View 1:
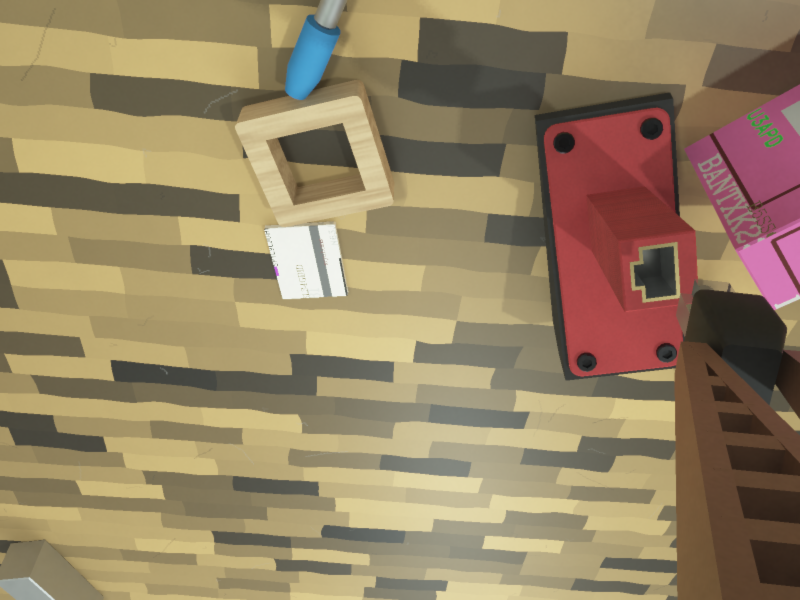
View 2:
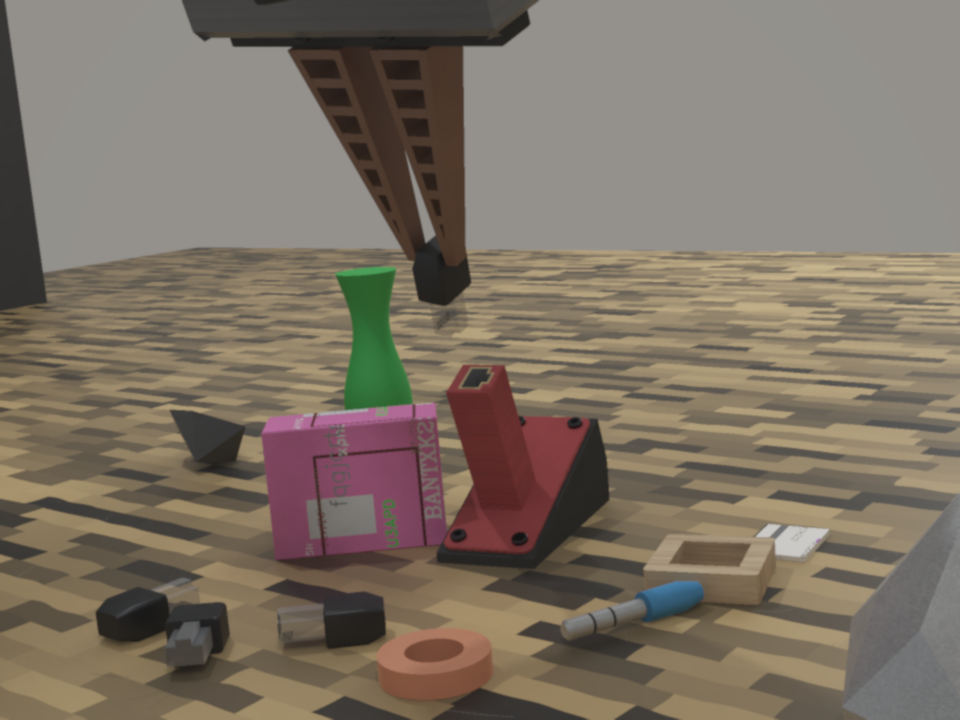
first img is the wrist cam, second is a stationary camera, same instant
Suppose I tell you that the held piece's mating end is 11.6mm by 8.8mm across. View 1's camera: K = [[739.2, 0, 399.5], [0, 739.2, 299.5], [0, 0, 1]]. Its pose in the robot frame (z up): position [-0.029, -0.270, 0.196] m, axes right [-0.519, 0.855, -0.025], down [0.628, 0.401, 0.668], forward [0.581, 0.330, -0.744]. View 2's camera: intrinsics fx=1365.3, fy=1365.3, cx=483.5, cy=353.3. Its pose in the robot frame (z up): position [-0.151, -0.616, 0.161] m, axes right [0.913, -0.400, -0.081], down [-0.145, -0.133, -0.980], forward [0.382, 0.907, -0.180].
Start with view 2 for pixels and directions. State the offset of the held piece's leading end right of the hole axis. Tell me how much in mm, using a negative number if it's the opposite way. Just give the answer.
-3.1

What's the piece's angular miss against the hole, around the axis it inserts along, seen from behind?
13 degrees clockwise

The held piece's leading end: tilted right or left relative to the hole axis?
left

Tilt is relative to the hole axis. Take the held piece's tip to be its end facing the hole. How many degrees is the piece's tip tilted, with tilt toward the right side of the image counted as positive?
-5°

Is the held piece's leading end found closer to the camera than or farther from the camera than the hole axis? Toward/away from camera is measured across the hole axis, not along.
farther

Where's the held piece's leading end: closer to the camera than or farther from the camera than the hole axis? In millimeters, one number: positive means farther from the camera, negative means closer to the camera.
+3.5

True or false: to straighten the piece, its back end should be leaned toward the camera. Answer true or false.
false

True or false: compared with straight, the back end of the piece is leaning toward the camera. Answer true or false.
true
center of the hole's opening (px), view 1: [659, 272]
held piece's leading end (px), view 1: [705, 306]
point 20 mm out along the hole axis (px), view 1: [681, 301]
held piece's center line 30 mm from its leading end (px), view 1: [739, 370]
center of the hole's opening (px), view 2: [475, 377]
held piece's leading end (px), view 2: [451, 327]
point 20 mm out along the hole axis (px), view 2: [462, 332]
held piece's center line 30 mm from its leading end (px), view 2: [438, 255]
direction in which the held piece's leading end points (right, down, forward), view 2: [0.14, 0.83, 0.55]
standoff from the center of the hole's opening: 20.9 mm
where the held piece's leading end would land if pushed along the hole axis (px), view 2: [465, 375]
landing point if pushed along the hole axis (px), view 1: [679, 276]

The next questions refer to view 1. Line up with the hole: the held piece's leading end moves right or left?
left

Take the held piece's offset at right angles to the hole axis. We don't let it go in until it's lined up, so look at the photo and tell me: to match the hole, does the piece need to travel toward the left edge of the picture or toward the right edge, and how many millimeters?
Toward the left edge, 4.6 mm
